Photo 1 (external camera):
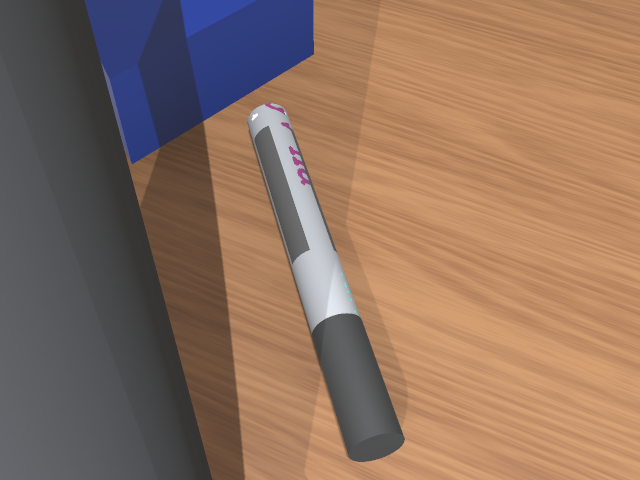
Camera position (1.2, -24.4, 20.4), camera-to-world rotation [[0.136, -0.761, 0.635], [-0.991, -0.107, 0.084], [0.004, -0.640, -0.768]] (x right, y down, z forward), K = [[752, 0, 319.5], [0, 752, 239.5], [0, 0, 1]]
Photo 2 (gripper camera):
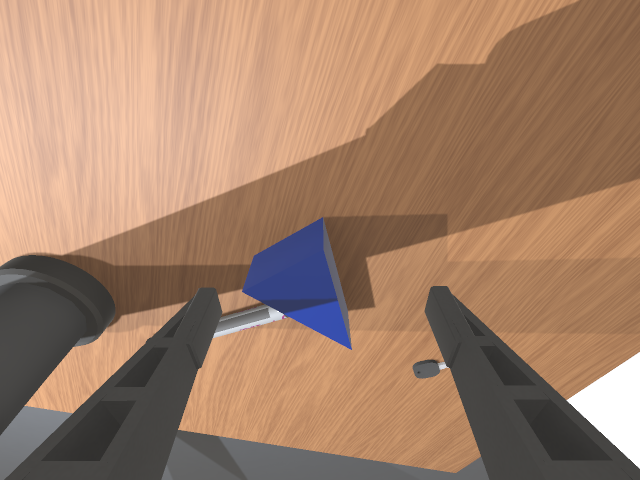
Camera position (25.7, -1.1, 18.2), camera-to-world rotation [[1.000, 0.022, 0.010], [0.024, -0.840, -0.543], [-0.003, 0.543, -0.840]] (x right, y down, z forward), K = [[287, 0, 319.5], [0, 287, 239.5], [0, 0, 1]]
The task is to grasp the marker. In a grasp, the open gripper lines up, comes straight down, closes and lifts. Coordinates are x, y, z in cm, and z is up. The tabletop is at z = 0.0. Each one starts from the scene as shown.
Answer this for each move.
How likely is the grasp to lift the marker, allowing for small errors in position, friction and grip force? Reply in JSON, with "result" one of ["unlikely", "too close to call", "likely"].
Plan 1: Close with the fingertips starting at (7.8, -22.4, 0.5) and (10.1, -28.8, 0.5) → {"result": "unlikely"}
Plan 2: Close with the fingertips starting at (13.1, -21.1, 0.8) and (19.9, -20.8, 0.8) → {"result": "unlikely"}
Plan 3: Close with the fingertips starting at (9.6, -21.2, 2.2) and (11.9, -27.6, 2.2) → {"result": "unlikely"}
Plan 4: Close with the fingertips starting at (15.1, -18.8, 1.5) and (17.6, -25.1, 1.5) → {"result": "unlikely"}
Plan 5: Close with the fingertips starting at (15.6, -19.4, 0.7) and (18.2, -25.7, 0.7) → {"result": "likely"}
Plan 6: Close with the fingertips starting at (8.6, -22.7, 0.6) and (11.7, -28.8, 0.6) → {"result": "too close to call"}
